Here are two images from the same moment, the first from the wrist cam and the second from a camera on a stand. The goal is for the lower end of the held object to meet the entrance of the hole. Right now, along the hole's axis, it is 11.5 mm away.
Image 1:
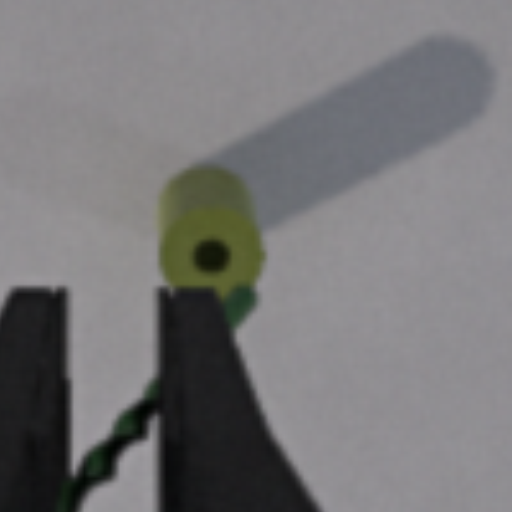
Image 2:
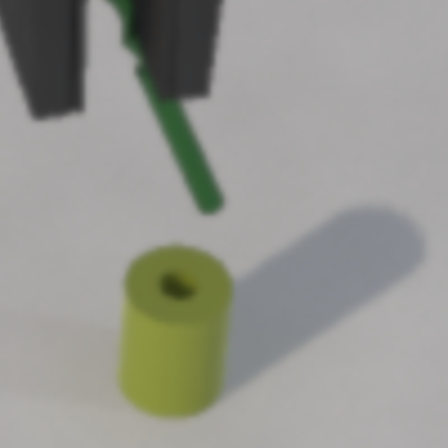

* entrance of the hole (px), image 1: [211, 256]
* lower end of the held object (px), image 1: [245, 296]
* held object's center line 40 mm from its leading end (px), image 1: [102, 464]
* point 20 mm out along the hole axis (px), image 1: [221, 329]
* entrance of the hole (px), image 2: [178, 284]
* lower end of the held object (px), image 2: [211, 205]
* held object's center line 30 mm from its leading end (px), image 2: [126, 17]
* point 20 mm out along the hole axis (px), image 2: [190, 152]
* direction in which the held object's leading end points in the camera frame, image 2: [0.36, 0.64, 0.68]
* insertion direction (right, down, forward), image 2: [0.02, 0.72, 0.70]
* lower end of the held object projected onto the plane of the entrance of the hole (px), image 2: [204, 280]
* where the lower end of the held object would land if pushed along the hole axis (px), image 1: [238, 256]
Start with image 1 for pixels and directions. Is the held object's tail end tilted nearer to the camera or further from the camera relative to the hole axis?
nearer
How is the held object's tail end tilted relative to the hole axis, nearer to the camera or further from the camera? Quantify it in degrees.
nearer, 5°
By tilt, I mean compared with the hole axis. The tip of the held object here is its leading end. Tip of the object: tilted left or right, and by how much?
Right by 20°
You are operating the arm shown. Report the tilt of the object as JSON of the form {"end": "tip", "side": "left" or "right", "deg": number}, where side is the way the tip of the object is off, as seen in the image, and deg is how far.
{"end": "tip", "side": "right", "deg": 20}
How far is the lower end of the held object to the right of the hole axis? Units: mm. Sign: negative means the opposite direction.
+3
